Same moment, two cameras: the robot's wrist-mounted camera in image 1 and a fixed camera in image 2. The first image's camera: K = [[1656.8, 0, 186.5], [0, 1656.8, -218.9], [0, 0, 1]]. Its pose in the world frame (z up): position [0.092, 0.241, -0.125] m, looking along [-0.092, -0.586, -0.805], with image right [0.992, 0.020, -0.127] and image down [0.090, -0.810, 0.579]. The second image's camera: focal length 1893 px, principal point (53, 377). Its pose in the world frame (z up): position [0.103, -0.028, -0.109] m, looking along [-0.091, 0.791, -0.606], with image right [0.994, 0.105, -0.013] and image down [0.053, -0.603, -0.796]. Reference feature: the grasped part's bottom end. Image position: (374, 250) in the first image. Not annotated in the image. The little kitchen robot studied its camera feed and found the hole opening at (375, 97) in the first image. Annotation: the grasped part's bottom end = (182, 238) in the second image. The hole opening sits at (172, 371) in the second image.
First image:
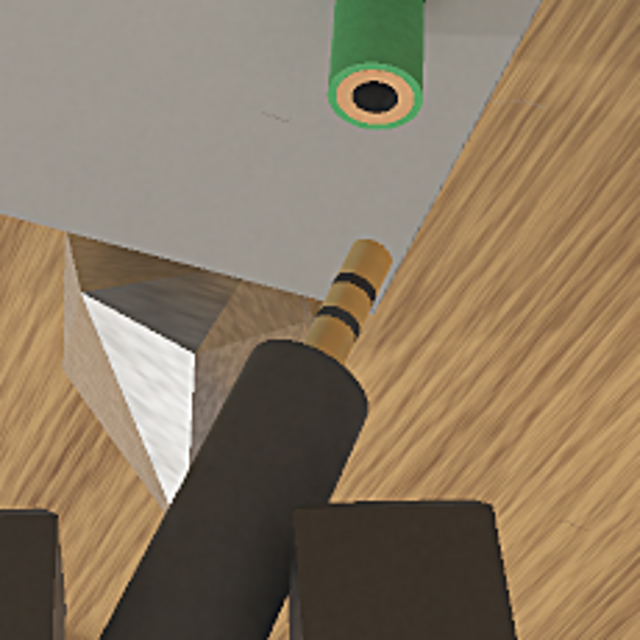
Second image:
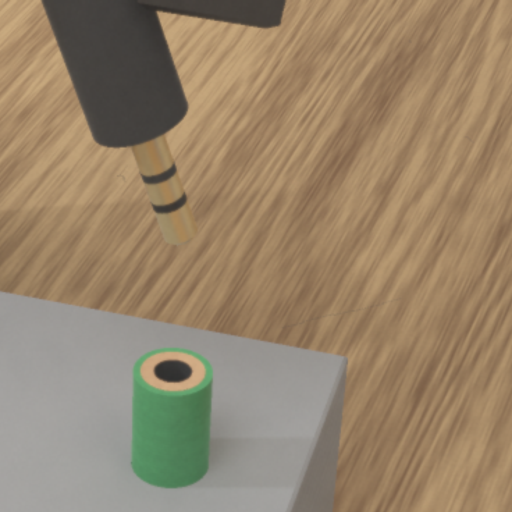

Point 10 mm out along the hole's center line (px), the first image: (370, 184)
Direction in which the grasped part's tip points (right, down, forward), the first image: [0.44, -0.52, 0.74]
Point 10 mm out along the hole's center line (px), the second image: (175, 293)
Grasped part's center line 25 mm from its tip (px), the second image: (104, 19)
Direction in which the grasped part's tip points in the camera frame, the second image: [0.33, 0.77, 0.54]
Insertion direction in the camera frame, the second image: [0.01, 0.80, 0.61]
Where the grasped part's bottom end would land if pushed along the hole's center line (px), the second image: (177, 371)
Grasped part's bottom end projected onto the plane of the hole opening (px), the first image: (381, 97)
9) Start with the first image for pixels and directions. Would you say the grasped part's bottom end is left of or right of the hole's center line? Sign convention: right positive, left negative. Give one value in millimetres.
1
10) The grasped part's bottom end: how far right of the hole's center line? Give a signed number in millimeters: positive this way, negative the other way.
1
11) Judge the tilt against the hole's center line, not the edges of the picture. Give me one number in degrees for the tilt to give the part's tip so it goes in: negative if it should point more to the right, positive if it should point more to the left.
+19°
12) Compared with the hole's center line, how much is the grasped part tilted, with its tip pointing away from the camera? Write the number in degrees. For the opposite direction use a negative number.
1
